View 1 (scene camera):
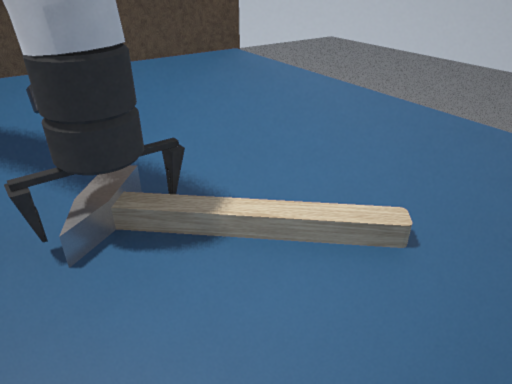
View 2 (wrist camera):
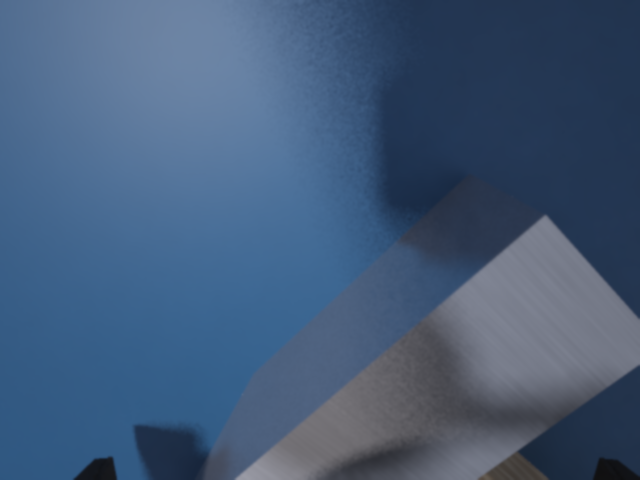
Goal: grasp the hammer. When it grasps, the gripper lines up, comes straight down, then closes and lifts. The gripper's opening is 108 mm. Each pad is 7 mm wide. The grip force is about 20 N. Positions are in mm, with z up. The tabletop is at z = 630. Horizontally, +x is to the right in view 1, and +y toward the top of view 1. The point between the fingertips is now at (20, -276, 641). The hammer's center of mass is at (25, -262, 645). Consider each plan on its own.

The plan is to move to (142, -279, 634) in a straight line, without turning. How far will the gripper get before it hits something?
About 18 mm

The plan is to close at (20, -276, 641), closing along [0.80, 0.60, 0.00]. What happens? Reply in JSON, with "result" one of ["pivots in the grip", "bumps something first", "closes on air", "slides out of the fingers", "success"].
{"result": "slides out of the fingers"}

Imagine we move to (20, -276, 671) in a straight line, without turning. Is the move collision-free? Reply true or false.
true
